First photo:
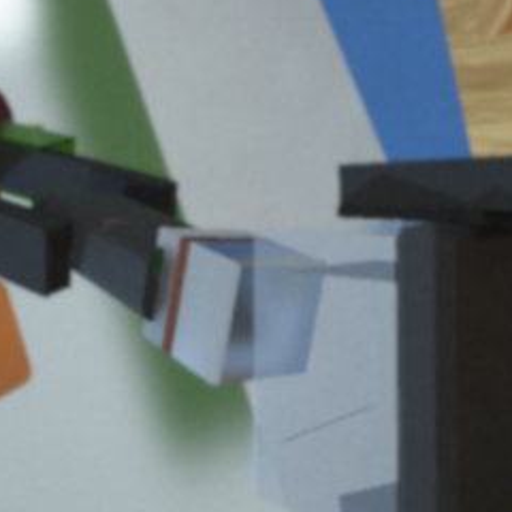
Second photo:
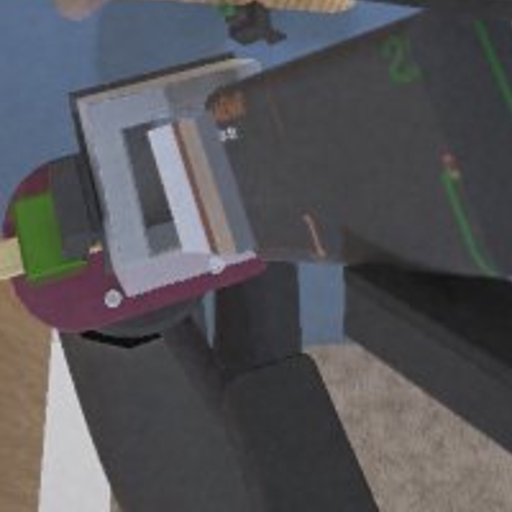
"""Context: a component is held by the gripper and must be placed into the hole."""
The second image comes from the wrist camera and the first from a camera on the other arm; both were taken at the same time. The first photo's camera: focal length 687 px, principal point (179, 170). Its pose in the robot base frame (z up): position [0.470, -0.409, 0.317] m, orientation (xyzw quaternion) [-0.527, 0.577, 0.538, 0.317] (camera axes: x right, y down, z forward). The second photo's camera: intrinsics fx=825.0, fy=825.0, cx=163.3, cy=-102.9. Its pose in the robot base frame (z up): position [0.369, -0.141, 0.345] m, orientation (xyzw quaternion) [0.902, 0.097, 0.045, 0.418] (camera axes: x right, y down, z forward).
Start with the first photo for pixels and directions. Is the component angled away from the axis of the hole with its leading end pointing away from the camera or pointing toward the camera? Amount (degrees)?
5 degrees toward

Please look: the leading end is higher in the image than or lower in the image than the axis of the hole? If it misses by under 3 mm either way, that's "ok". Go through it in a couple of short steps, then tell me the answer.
Leading end at (275, 322), hole at (329, 341)
Gap along the axis ≈ 13.2 mm
Pushed straight in, it lands at (335, 333)
Its miss has a component of 9.3 px up in the image
Scale that way ≈ 5.98 px/mm
Offset = 9.3 / 5.98 = 1.6 mm
So: ok

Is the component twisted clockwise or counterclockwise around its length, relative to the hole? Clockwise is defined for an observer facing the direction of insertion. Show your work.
Across its leading end, its midline runs from (265, 378) to (285, 265)
Matched to the hole, that would run from (266, 378) to (284, 266)
So it's rolled about 2° counterclockwise
So: Counterclockwise

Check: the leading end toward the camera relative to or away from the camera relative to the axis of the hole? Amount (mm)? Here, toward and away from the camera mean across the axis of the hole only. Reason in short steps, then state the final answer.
The first photo: leading end at (275, 322), hole at (329, 341)
The second photo: leading end at (214, 171), hole at (196, 173)
Let g be the gap along the axis, d the offset away from the first photo's camera, and s the offset downward in the first photo
s ≈ -1.6 mm
In the first photo it looks 10.1 mm out along the axis: 0.83 g - 0.56 d = 10.1
In the second photo it looks 2.8 mm out along the axis: 0.26 g - 0.83 d - 0.5 s = 2.8
Solving: g = 13.4 mm, d = 1.8 mm
So: 1.8 mm away

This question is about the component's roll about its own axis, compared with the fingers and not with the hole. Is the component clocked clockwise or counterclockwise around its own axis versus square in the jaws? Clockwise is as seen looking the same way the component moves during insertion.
Counterclockwise

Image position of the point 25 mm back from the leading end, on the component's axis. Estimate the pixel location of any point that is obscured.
(196, 281)

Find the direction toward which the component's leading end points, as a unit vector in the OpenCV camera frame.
[0.56, 0.18, -0.81]

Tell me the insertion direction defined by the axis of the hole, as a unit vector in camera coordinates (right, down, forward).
[0.68, -0.02, -0.73]

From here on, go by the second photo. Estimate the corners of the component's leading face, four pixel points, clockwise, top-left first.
(148, 134), (242, 102), (278, 208), (183, 247)

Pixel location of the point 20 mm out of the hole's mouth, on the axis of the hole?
(219, 188)

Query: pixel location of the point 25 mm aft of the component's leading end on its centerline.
(270, 162)

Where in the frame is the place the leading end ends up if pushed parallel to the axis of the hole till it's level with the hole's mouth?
(199, 163)
